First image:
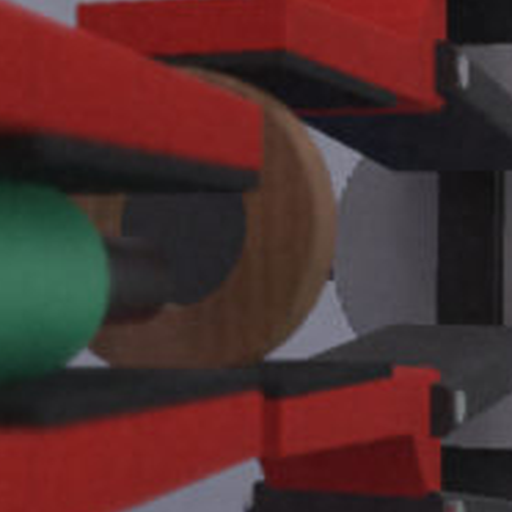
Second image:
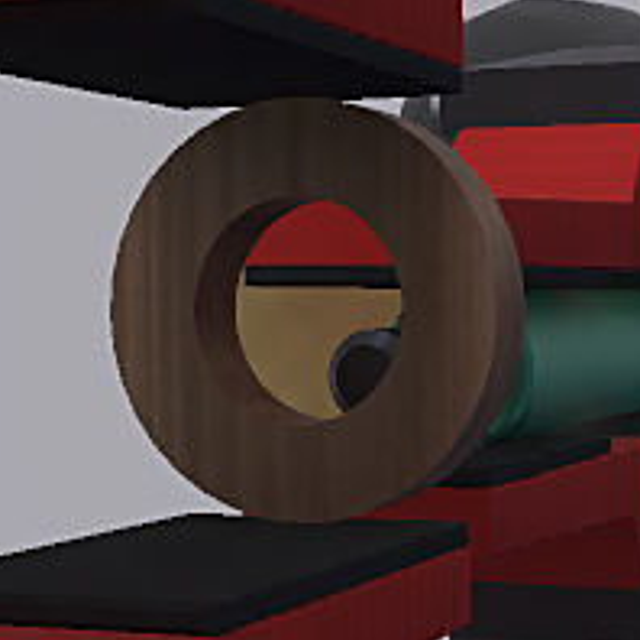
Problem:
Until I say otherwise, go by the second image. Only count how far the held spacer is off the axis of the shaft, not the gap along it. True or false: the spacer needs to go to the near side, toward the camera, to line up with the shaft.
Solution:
False

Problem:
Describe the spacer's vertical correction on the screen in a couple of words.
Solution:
Move it down

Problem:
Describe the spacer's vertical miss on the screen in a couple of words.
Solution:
Too far up

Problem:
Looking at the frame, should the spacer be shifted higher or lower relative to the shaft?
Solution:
Lower
